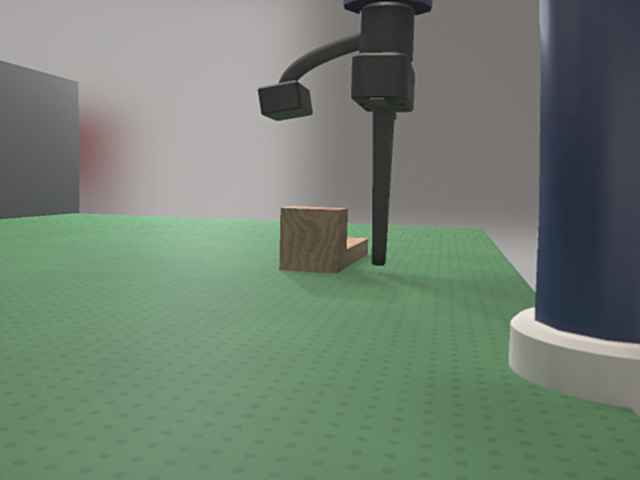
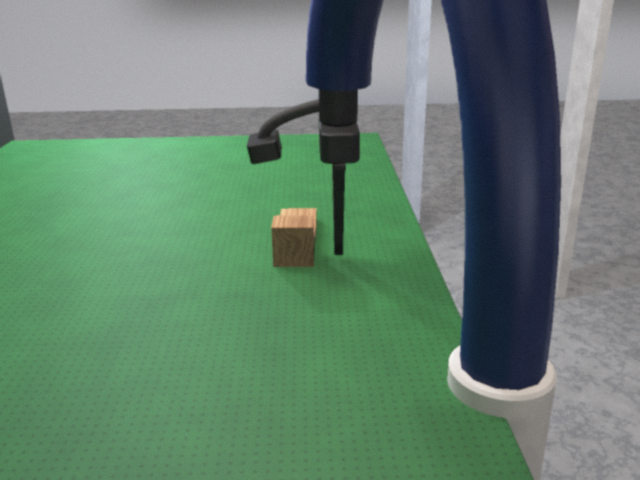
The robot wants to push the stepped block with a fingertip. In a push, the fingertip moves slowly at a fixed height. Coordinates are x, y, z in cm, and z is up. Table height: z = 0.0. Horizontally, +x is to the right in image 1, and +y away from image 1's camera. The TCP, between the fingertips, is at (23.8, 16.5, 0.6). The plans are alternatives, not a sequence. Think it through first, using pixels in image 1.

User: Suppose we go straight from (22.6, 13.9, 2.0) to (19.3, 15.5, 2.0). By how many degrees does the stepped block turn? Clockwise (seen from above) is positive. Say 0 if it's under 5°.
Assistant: Center of mass: (324, 244)
Path: (367, 251) to (326, 248)
Looking along the push, its line passes 4.8 cm left of the center of mass.
Pushing on the left turns it clockwise.
Answer: 10

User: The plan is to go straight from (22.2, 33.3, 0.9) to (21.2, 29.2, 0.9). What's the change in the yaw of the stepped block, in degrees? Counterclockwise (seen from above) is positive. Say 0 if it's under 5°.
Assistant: Center of mass: (324, 244)
Path: (350, 242) to (342, 245)
The line of the push goes through the center of mass.
That leaves almost no lever to turn it.
Answer: 0
